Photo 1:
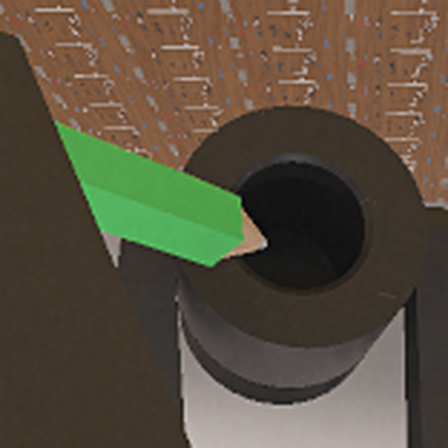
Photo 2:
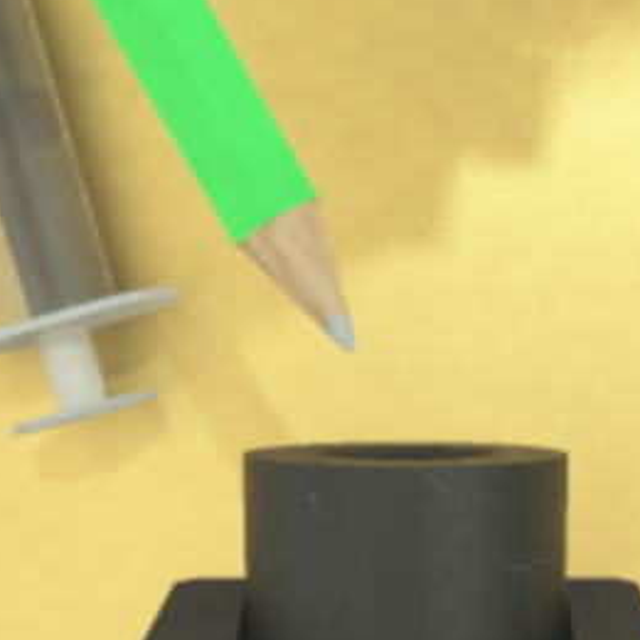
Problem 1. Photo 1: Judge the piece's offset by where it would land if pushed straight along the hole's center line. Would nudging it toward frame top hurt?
No
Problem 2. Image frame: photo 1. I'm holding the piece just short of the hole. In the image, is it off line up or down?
down
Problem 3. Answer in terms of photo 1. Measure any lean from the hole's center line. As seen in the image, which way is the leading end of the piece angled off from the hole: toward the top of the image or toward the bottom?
bottom
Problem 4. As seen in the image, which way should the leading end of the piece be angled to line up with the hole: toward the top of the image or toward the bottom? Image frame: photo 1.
top
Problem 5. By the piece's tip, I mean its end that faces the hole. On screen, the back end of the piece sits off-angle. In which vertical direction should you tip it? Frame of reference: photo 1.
Down
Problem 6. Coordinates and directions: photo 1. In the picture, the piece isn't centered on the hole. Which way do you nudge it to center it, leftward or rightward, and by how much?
Rightward, 5 mm
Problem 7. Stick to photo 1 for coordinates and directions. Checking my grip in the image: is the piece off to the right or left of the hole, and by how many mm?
Left, 5 mm
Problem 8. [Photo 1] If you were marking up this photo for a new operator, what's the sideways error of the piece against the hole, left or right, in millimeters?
Left, 5 mm
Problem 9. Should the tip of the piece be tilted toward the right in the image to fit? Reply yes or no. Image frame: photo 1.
no
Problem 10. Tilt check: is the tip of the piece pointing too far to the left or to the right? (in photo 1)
right
